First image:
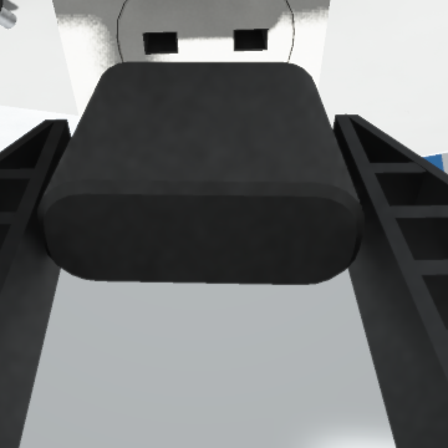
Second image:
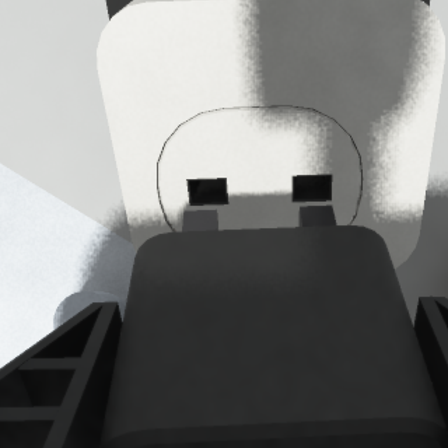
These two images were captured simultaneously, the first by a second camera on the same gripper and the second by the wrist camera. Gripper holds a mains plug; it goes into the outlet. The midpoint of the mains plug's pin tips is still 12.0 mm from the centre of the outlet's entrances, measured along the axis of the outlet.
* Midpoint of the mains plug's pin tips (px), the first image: (207, 69)
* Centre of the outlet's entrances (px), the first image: (205, 41)
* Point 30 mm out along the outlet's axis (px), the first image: (208, 117)
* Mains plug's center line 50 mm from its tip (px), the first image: (200, 216)
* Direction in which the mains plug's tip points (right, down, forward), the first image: [0.04, -0.51, 0.86]
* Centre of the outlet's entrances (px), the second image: (259, 190)
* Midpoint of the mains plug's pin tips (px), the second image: (258, 215)
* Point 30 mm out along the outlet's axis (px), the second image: (259, 265)
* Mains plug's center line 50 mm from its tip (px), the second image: (273, 438)
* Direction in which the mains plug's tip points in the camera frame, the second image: [-0.05, -0.70, 0.71]
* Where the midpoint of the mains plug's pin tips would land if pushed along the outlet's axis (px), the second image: (258, 189)
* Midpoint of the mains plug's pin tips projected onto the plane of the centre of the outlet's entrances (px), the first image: (206, 42)
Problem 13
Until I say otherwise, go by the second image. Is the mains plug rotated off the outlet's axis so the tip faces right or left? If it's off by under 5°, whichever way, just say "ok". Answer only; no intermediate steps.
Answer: ok
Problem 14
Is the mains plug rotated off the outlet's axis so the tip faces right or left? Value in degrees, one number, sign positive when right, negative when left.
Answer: -3
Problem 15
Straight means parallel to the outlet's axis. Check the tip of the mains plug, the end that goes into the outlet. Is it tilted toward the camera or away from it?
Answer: Toward the camera
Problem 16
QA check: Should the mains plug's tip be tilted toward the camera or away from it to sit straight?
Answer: The tip should be tilted 8° away from the camera.
